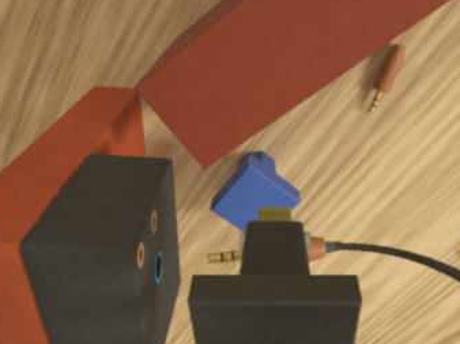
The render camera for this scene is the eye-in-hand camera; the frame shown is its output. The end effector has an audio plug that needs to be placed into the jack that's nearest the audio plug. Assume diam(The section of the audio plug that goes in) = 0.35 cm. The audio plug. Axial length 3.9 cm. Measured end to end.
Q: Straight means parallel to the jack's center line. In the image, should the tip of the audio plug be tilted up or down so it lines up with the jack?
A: up
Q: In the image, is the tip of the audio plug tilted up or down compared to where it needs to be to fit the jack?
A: down
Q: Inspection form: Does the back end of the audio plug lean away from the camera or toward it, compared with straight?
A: The back end leans 4° away from the camera.
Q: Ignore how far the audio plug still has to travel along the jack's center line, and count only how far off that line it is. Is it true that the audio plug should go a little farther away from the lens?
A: Yes
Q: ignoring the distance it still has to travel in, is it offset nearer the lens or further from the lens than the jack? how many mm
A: nearer the lens, 3 mm
